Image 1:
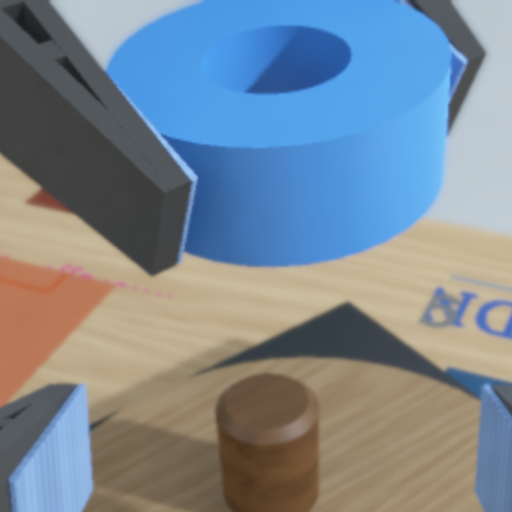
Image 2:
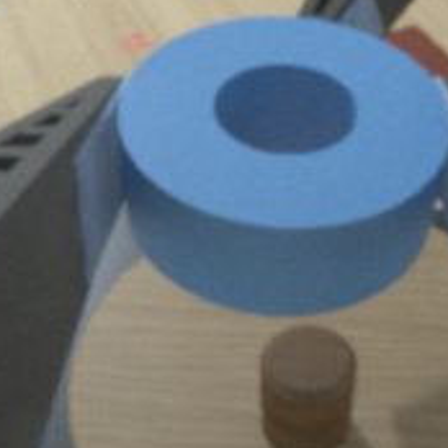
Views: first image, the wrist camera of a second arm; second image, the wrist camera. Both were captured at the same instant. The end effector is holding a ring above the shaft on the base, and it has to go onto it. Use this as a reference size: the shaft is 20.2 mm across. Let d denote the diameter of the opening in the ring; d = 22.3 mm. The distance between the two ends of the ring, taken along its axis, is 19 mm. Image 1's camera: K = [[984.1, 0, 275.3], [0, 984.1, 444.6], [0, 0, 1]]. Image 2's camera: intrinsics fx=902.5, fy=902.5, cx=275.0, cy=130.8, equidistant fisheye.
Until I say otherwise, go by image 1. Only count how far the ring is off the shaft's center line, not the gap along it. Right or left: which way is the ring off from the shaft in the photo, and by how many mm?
Right, 4.7 mm

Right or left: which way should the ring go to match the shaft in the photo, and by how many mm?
Left, 4.7 mm

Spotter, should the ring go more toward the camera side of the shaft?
Yes

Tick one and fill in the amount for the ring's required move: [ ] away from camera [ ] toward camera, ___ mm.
Toward camera, 3.7 mm

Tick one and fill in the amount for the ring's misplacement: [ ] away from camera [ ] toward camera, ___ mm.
Away from camera, 3.7 mm

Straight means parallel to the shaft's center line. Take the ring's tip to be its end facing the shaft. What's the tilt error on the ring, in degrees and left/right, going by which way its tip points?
2° right

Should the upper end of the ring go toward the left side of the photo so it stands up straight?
No

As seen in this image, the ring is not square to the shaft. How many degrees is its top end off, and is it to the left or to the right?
2 degrees, to the left

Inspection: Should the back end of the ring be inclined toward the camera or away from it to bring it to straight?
The back end should be inclined 2° away from the camera.

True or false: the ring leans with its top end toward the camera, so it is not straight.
True

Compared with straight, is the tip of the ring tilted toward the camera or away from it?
The tip is tilted 2° away from the camera.
